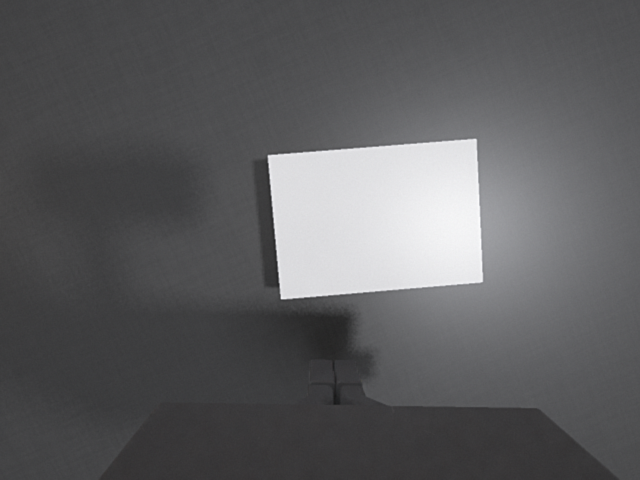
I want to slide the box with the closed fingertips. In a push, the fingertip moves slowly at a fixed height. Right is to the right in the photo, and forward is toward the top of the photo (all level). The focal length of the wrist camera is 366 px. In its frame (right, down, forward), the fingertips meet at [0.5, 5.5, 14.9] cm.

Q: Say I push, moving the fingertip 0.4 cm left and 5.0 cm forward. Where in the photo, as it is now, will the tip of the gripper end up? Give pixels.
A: [322, 254]

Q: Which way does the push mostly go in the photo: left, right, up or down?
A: up

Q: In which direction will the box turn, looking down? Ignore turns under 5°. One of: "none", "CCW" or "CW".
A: CW

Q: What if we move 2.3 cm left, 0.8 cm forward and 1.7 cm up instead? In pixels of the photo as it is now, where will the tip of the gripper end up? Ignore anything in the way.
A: [270, 376]

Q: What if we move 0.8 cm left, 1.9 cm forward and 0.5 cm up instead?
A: [313, 336]

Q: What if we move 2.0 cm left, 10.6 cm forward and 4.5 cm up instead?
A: [267, 60]

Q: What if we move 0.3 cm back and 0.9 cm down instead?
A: [331, 374]

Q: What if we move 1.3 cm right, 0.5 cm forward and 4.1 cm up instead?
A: [384, 423]

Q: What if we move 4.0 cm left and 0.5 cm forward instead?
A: [233, 366]

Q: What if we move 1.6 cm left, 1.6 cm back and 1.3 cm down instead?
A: [294, 398]
